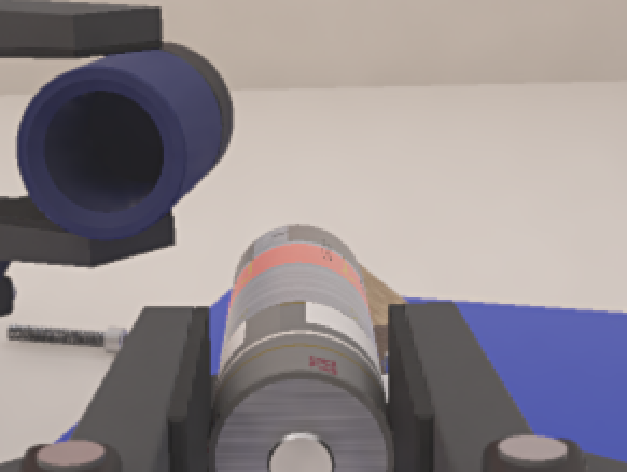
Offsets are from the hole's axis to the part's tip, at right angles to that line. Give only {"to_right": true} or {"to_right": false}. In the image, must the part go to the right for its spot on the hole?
{"to_right": false}

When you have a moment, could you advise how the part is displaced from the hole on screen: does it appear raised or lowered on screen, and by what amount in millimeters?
Lowered, 15.6 mm

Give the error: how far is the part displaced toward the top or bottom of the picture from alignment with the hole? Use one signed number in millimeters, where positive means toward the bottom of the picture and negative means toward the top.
+15.6 mm

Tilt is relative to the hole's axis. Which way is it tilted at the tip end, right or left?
left

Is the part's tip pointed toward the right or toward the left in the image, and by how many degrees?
Toward the left, 8°

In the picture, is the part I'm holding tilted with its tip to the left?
Yes
